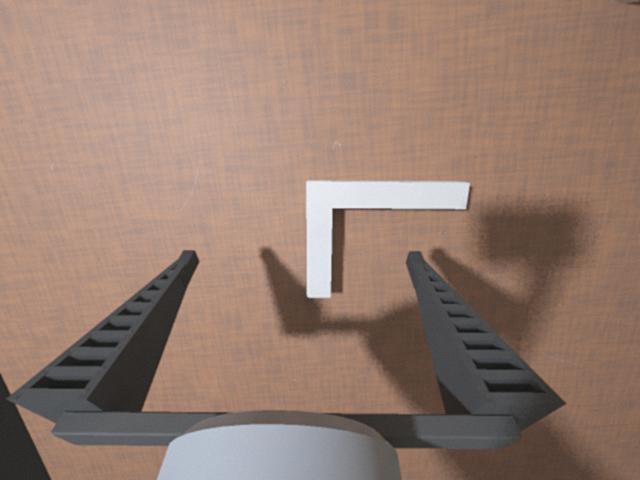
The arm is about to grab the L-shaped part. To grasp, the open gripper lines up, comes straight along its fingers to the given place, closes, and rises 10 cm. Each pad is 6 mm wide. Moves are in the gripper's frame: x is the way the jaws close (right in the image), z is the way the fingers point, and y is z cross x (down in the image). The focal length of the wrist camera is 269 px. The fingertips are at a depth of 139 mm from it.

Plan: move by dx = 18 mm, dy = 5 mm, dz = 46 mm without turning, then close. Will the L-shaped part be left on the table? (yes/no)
no
